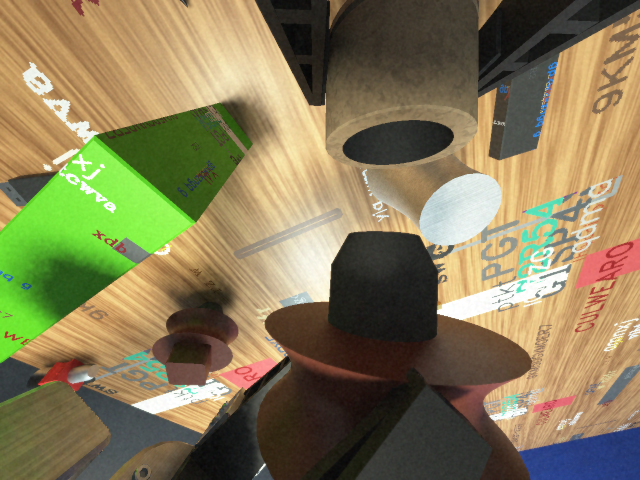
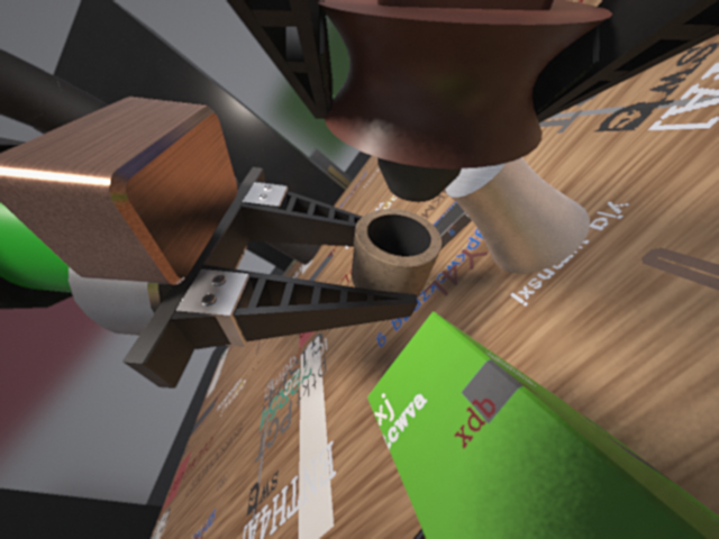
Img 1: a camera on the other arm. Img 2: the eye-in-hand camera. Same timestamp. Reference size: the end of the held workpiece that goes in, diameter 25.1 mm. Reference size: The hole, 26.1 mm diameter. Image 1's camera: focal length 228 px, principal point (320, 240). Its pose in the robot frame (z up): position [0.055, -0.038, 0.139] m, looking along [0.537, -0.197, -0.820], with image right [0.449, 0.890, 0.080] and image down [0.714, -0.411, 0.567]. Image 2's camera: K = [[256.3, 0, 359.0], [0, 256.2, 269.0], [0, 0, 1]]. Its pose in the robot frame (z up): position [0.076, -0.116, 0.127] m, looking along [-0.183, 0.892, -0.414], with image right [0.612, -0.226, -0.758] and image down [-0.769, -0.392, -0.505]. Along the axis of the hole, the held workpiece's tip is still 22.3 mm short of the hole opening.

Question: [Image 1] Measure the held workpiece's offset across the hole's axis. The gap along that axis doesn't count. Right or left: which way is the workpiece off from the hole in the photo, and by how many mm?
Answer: Left, 2.5 mm
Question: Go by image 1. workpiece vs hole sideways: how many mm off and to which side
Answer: 2.5 mm, left
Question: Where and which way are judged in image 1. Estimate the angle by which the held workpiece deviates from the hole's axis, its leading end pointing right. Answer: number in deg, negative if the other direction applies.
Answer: 1.5
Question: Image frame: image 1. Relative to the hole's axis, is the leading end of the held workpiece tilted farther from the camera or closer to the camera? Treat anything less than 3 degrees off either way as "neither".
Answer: farther
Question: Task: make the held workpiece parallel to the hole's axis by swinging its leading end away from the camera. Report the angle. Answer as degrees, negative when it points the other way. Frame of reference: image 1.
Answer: -5.0
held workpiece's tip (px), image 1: (382, 235)
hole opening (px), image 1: (394, 147)
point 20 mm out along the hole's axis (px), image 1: (393, 226)
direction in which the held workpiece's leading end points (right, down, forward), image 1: [0.06, -0.99, 0.08]
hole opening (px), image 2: (399, 233)
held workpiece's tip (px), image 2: (414, 186)
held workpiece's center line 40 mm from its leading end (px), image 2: (449, 14)
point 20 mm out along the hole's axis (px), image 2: (411, 188)
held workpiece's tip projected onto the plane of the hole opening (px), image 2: (399, 238)
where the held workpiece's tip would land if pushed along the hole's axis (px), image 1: (383, 147)
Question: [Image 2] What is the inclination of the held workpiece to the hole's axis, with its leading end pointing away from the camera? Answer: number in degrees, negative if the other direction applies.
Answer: 3.9
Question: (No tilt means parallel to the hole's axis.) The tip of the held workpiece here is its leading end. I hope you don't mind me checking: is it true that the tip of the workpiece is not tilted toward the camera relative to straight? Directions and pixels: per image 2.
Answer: Yes
